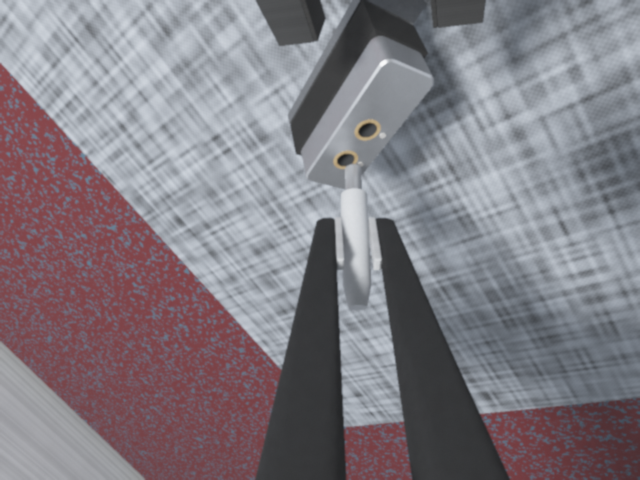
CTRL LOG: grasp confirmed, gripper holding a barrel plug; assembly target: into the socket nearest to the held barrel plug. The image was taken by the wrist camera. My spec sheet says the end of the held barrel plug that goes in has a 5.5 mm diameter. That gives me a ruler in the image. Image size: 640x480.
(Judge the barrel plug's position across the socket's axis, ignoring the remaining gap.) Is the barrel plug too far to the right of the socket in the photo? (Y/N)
Y

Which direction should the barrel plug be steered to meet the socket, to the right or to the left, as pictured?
It should be steered to the left.

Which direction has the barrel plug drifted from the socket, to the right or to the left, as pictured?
It has drifted to the right.

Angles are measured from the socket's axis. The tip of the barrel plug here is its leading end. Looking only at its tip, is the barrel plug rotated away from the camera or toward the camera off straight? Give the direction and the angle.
Toward the camera, 9°

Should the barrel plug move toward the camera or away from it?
toward

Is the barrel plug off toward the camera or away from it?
away

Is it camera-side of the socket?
No.

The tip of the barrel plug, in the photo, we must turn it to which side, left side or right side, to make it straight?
left

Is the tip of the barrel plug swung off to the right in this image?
Yes.
